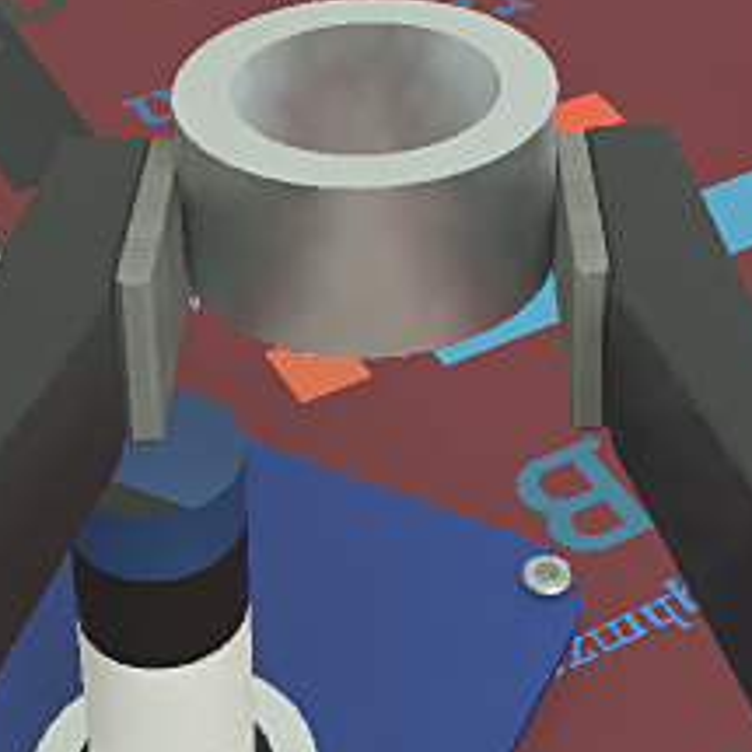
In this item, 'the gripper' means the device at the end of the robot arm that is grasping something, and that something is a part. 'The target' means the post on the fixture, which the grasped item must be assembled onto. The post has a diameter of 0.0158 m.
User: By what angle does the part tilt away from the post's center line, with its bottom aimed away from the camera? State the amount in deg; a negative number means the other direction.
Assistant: -7.0
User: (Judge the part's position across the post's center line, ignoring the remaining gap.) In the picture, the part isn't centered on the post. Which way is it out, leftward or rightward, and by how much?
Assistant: Rightward, 17.9 mm
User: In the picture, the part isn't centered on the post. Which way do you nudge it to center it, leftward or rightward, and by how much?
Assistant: Leftward, 17.9 mm
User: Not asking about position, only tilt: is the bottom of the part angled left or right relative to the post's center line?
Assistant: right
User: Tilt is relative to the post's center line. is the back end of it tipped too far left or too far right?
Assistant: left
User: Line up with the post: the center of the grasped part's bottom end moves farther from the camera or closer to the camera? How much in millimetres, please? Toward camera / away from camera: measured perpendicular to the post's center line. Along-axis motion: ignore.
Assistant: farther, 10.3 mm
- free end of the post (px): (154, 450)
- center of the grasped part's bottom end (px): (371, 251)
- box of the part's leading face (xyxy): [186, 155, 555, 361]
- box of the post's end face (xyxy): [62, 387, 244, 517]
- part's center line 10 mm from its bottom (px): (367, 139)
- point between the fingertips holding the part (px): (371, 207)
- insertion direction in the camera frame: [-0.06, 0.81, 0.59]
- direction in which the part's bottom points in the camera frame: [-0.01, 0.87, 0.49]
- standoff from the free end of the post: 30.8 mm
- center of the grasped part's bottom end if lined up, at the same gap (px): (137, 173)
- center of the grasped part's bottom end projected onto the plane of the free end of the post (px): (367, 529)
